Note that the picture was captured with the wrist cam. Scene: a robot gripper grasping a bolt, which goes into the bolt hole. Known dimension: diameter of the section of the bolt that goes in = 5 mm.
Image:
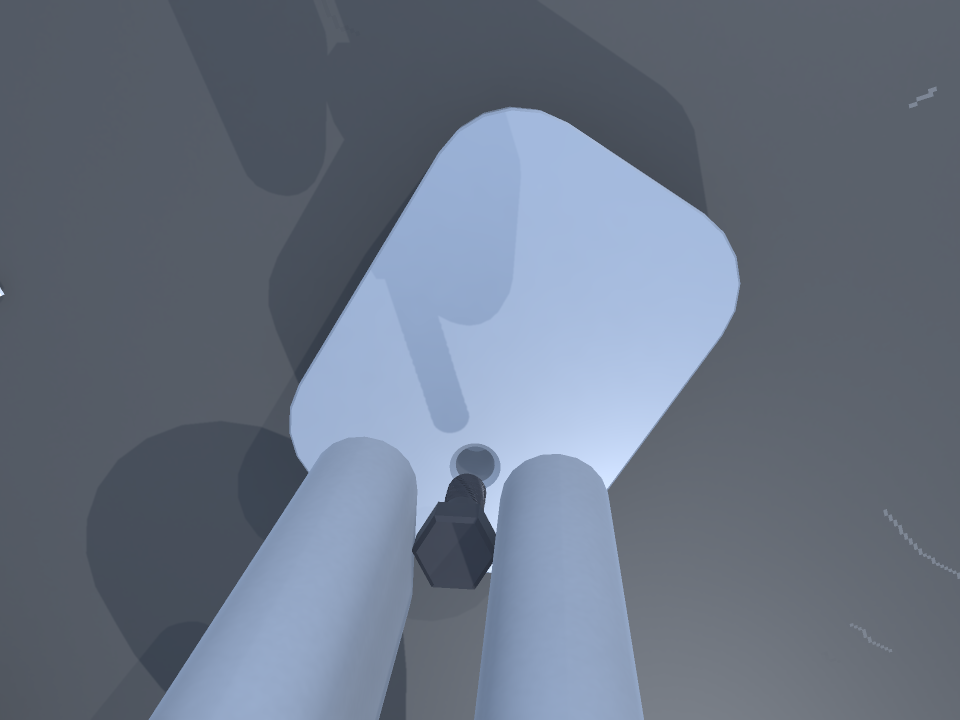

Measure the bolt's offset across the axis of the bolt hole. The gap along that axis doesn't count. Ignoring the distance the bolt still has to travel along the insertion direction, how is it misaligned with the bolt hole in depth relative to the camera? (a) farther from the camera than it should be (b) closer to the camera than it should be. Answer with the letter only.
a
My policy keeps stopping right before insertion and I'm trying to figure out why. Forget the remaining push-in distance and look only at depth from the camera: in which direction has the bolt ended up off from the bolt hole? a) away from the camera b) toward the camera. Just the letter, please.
a
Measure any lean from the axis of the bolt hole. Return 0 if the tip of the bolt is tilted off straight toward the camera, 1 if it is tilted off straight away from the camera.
1
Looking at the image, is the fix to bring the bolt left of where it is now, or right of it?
The fix is to bring it right.
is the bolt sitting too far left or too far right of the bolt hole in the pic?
too far left
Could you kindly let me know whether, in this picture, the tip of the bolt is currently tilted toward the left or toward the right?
The tip is tilted toward the right.
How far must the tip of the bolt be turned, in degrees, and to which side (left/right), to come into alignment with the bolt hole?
2 degrees, left
